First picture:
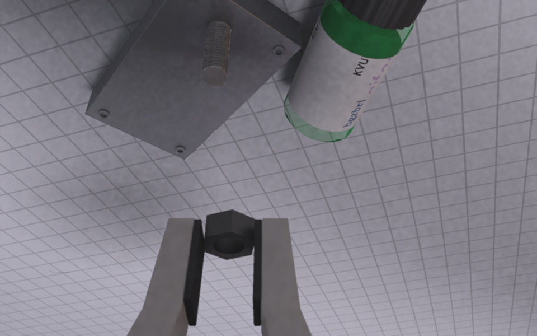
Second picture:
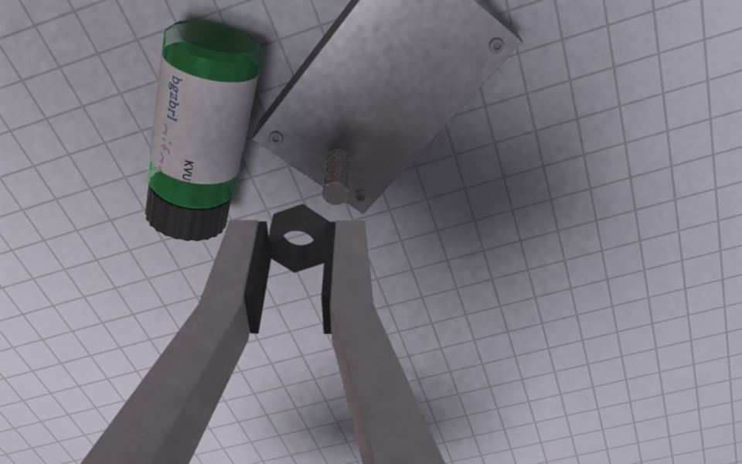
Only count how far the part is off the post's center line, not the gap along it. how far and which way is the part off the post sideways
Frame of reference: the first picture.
7.5 mm right
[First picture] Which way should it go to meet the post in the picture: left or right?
Left
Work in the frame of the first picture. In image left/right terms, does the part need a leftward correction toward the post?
Yes
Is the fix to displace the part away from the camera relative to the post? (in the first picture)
No
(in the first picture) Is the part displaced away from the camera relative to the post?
Yes
